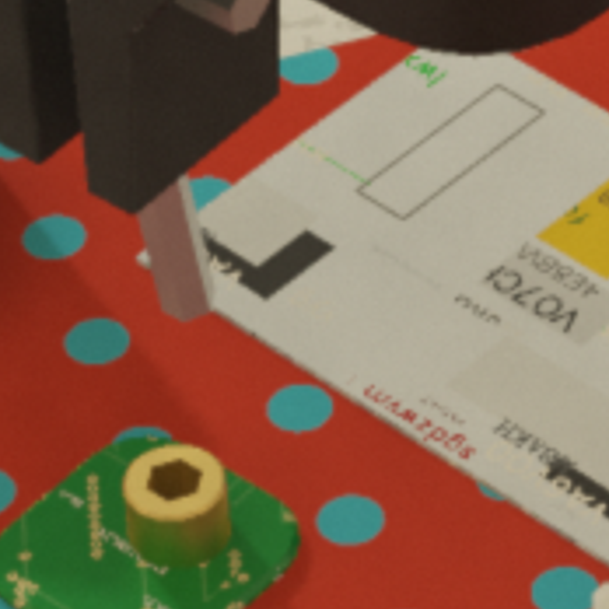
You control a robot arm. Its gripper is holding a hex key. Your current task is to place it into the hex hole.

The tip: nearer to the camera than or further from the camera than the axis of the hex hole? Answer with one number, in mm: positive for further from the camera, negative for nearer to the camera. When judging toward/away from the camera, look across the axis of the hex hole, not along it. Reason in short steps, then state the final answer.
Tip at (189, 302), hex hole at (174, 480)
Gap along the axis ≈ 30.4 mm
Pushed straight in, it lands at (209, 506)
Its miss has a component of 30.0 px nearer to the camera
Scale that way ≈ 6.74 px/mm
Offset = 30.0 / 6.74 = 4.5 mm
Answer: -4.5

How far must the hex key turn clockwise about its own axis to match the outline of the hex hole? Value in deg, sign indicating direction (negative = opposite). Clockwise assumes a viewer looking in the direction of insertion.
1

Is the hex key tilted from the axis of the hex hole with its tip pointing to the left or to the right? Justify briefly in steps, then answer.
Tip at (189, 302)
10 mm back along its center line: (173, 239)
If it were straight, that would be at (182, 232)
The difference has a component of 9.8 px to the left
At about 9.88 px/mm, that's 9.8 / 9.88 = 1.0 mm
Its rear end leans asin(1.0 / 10) = 6° that way, so its tip points to the right
Answer: Right

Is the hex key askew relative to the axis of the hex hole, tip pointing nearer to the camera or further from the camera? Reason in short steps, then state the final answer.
If it were straight, the hex key would be seen about 46° from end-on
It's seen about 42° from end-on
Its rear end leans 46 - 42 = 4° nearer to the camera, so its tip points further from the camera
Answer: Further

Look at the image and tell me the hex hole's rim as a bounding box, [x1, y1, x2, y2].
[146, 459, 202, 500]

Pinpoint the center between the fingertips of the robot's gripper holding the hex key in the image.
(137, 116)

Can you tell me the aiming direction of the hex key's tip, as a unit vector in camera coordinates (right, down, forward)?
[0.11, 0.67, 0.73]
